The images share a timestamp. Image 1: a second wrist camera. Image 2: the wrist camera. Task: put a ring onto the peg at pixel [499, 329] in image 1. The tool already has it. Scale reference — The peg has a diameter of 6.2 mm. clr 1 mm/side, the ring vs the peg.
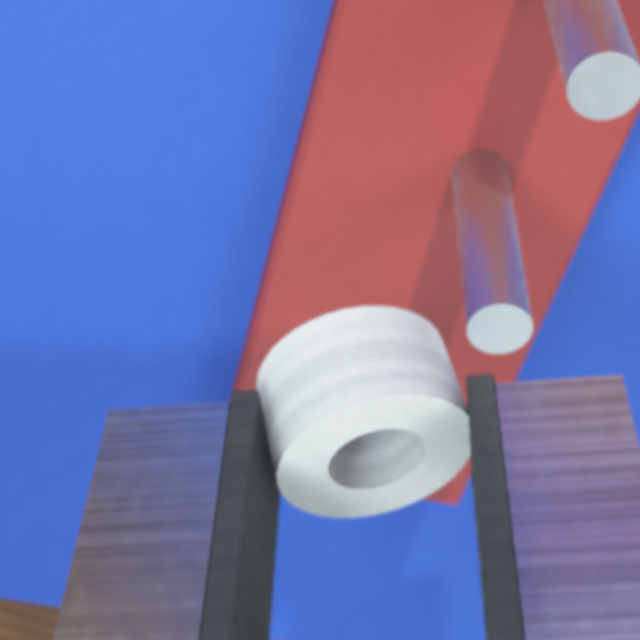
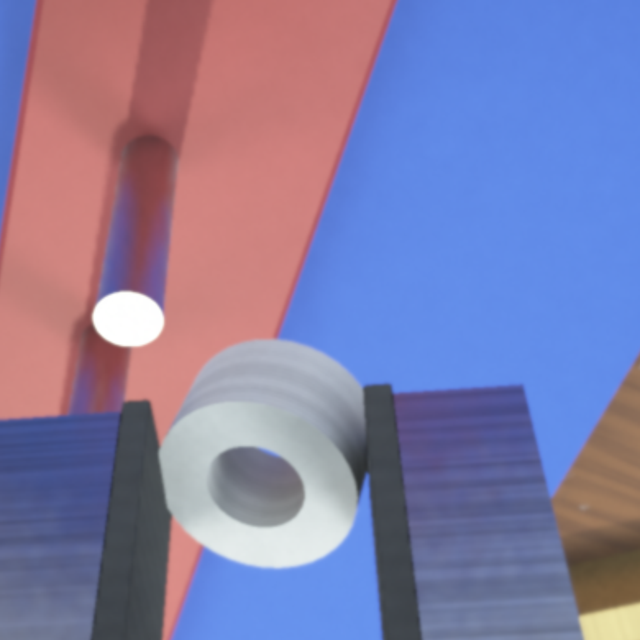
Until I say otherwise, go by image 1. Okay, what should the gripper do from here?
Tilt the ring's rear end 13° left and 10° closer to the camera, pivoting on its leading end. Shift the ring 13.6 mm right and 4.5 mm farther from the camera. Then push it straight on.
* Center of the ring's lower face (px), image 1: (350, 369)
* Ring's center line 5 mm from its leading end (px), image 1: (363, 414)
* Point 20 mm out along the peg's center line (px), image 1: (520, 489)
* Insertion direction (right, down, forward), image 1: [0.01, -0.63, 0.78]
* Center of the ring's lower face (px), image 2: (282, 419)
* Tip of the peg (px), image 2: (128, 319)
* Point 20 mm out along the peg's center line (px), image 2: (106, 482)
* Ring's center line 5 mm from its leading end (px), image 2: (268, 453)
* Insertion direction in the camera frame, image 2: [0.01, -0.63, 0.78]
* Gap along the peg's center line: 9.4 mm
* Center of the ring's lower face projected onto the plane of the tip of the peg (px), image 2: (281, 348)
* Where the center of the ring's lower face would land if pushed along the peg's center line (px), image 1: (351, 300)
